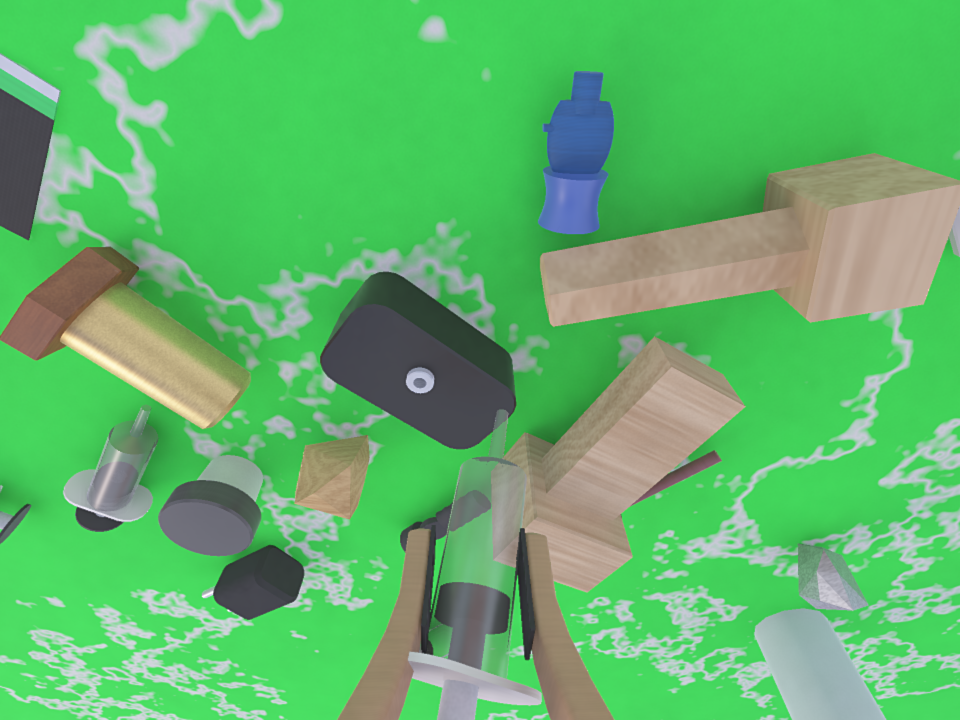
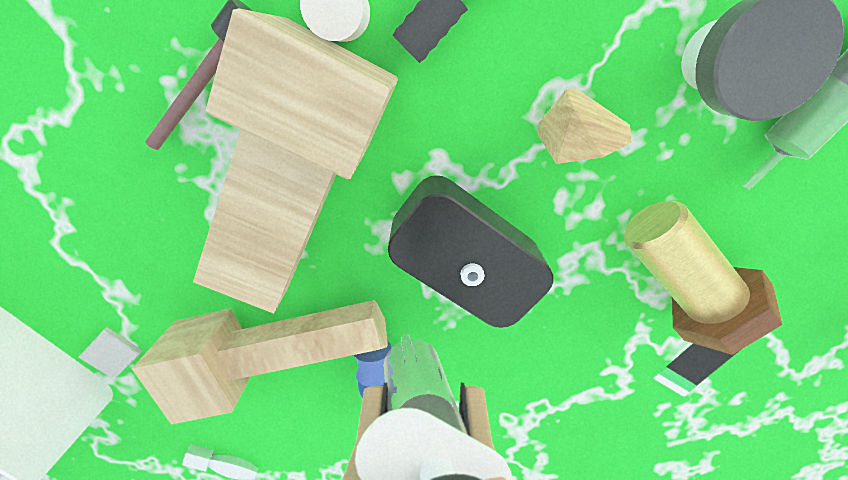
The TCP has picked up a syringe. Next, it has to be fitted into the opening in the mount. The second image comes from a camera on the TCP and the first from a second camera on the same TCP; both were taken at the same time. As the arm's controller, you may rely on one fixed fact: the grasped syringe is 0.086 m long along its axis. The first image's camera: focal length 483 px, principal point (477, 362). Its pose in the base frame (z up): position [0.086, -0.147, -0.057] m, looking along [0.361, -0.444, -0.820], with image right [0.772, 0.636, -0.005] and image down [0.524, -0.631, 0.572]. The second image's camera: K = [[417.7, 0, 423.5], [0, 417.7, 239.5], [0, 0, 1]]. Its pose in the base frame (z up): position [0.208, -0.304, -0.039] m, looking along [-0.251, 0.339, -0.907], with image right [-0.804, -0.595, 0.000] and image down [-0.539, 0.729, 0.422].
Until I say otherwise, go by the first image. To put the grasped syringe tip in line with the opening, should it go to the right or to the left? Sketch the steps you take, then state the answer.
Tip at (502, 413), opening at (419, 383)
Gap along the axis ≈ 27.7 mm
Pushed straight in, it lands at (499, 361)
Its miss has a component of 78.3 px to the right
Scale that way ≈ 2.78 px/mm
Offset = 78.3 / 2.78 = 28.2 mm
Answer: Left

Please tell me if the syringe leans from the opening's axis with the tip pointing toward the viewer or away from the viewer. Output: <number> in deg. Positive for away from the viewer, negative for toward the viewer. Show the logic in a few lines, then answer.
If it were straight, the syringe would be seen about 41° from end-on
It's seen about 54° from end-on
Its tail end leans 54 - 41 = 13° away from the viewer, so its tip points toward the viewer
Answer: -13

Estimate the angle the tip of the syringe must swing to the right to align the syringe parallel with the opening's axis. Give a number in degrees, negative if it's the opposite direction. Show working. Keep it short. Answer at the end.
Tip at (502, 413)
50 mm back along its center line: (476, 581)
If it were straight, that would be at (511, 561)
The difference has a component of 29.6 px to the left
At about 4.33 px/mm, that's 29.6 / 4.33 = 6.8 mm
Its tail end leans asin(6.8 / 50) = 8° that way, so its tip points to the right
Answer: -8

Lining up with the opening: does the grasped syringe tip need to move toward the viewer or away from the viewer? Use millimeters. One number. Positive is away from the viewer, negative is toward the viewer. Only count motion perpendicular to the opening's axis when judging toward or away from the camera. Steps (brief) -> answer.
The first image: tip at (502, 413), opening at (419, 383)
The second image: tip at (405, 338), opening at (472, 276)
Let g be the gap along the axis, d the offset away from the first image's camera, and s the offset to the right in the first image
s ≈ 28.1 mm
In the first image it looks 5.0 mm out along the axis: 0.61 g + 0.78 d - 0.1 s = 5.0
In the second image it looks 18.0 mm out along the axis: 0.51 g - 0.83 d - 0.21 s = 18.0
Solving: g = 27.8 mm, d = -11.7 mm
Answer: 11.7
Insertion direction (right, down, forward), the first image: [0.00, -0.57, 0.82]
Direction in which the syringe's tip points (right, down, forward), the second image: [-0.14, -0.19, 0.97]
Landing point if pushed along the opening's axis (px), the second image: (407, 298)

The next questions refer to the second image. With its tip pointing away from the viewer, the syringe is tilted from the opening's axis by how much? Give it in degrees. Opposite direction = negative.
13
